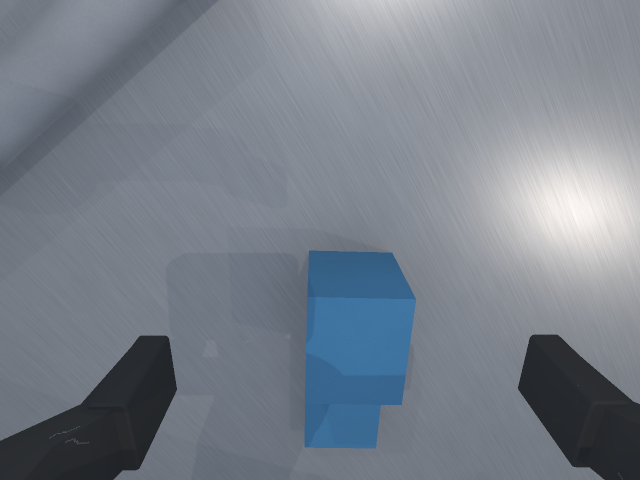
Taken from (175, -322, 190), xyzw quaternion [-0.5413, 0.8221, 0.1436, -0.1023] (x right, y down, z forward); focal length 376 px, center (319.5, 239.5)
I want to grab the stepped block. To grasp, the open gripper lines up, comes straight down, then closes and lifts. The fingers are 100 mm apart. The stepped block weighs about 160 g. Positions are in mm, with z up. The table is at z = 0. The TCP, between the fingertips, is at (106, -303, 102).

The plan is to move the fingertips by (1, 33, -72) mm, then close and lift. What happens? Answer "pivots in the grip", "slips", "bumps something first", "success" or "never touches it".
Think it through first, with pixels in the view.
Open fingertips: (165, 285) and (376, 284)
Their height above the table: 29 mm
Way in: a finger hits the stepped block at (386, 298).
Answer: bumps something first
